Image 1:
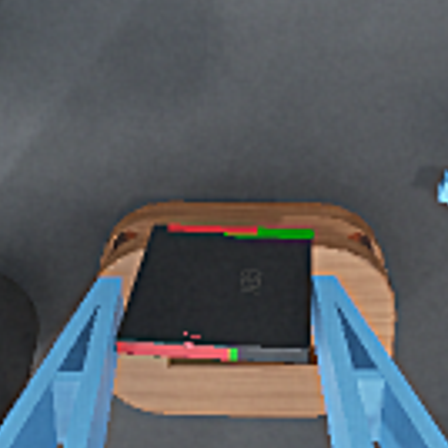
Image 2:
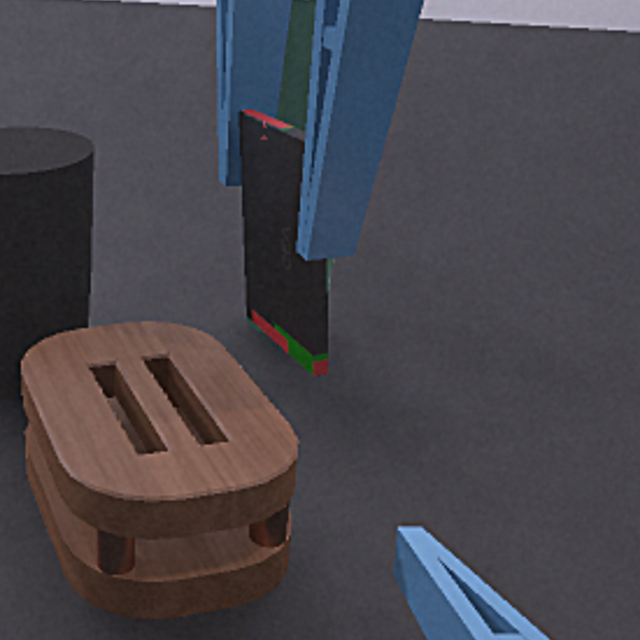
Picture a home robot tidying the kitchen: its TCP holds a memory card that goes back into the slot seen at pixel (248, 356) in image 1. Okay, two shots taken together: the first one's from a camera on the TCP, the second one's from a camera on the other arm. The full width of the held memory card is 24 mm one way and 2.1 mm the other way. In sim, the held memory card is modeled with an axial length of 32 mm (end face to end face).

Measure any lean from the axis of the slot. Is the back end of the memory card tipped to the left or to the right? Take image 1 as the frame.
left
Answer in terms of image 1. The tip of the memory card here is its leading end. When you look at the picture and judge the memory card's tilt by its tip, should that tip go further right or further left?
The tip should go further left.
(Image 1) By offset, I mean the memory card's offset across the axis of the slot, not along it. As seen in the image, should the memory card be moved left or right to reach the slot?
Right
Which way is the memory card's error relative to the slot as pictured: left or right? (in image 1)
Left
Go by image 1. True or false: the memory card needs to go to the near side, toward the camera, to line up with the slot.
False
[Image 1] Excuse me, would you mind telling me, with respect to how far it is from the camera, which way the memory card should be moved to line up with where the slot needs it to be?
Farther from the camera
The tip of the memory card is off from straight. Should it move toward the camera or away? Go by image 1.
away
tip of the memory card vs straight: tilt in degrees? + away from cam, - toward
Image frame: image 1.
-3.5°
